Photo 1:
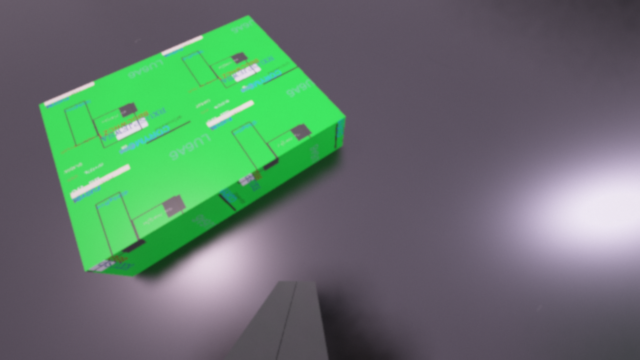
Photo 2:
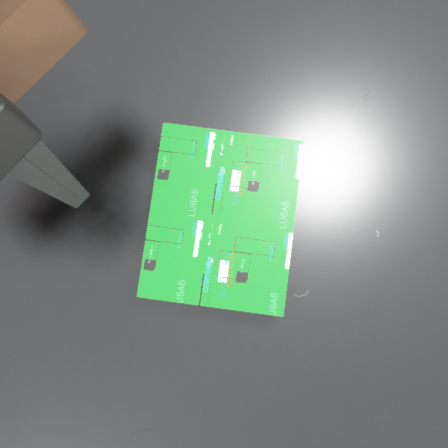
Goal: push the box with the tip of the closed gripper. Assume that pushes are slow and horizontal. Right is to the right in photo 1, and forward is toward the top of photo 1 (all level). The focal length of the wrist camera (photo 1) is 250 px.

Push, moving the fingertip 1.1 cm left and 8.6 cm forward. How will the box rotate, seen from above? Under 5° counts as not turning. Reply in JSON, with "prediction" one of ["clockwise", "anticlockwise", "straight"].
{"prediction": "anticlockwise"}

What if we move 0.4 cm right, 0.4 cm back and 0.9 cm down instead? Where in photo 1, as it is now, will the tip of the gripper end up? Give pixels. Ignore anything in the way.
(309, 299)

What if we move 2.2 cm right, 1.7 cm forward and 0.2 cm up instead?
(359, 236)

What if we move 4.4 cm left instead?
(170, 287)
